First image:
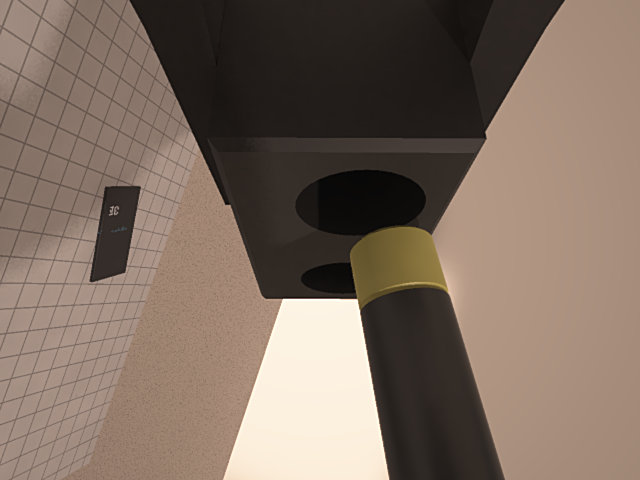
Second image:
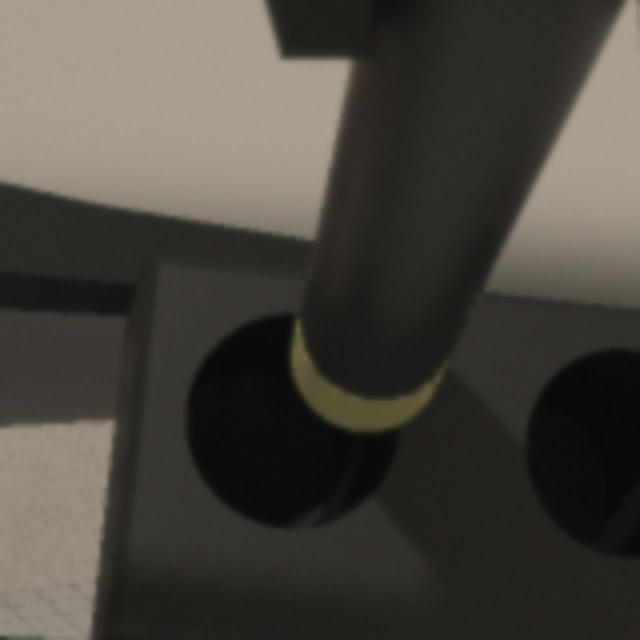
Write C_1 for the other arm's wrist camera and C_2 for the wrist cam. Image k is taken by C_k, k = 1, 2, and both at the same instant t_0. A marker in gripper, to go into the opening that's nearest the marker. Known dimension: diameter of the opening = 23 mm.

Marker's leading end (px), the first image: (390, 245)
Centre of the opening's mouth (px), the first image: (359, 207)
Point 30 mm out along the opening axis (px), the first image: (368, 384)
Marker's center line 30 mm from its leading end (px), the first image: (430, 416)
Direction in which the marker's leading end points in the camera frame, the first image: [-0.11, -0.85, 0.52]
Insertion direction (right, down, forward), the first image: [0.00, -0.90, 0.43]
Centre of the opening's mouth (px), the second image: (294, 419)
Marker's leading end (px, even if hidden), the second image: (365, 361)
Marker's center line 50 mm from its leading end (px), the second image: (429, 174)
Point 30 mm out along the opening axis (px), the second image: (345, 371)
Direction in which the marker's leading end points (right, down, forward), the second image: [-0.13, 0.38, 0.92]
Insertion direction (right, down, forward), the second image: [-0.22, 0.26, 0.94]
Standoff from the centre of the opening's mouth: 4.5 mm
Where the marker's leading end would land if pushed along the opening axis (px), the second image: (357, 368)
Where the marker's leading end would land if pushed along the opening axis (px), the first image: (388, 224)
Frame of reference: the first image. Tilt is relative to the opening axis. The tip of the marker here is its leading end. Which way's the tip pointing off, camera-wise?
Away from the camera.
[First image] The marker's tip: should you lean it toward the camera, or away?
toward
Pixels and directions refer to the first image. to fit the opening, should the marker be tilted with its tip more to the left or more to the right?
right
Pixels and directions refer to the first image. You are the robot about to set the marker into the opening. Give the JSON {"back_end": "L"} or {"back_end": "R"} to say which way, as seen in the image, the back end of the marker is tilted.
{"back_end": "R"}
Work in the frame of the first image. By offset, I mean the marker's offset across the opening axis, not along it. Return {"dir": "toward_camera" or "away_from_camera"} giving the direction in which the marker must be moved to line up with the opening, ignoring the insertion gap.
{"dir": "toward_camera"}
